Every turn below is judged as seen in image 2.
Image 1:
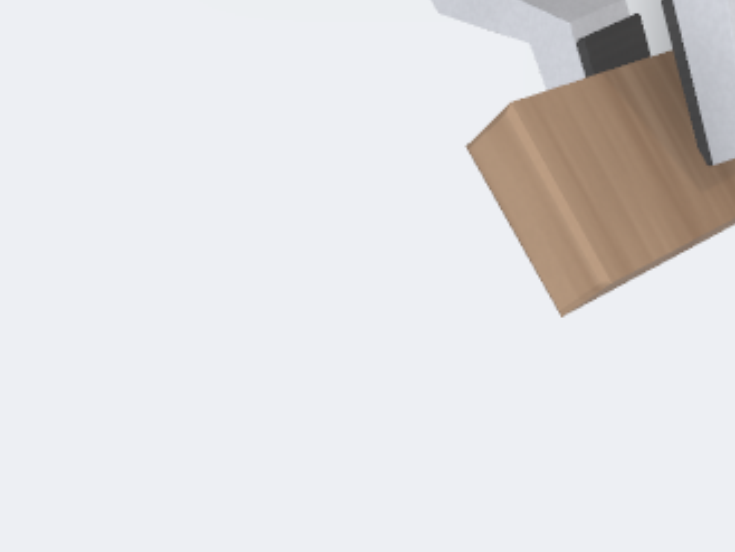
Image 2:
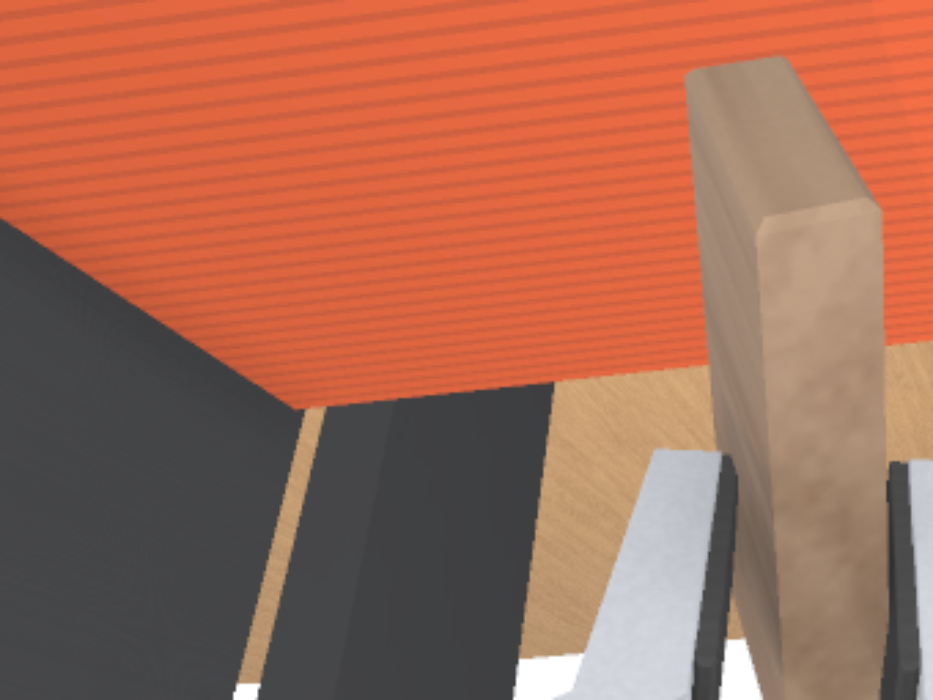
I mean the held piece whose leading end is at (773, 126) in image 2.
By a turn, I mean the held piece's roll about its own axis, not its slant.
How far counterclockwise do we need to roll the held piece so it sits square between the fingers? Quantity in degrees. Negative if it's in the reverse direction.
-17

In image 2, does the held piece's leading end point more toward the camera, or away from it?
Toward

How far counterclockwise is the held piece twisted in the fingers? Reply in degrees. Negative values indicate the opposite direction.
+17
